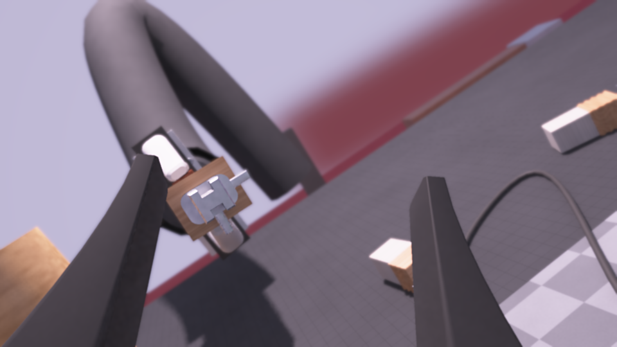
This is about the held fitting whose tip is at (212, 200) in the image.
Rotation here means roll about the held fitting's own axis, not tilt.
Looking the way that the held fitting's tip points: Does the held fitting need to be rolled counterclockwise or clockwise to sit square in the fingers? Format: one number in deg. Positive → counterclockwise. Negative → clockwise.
-6
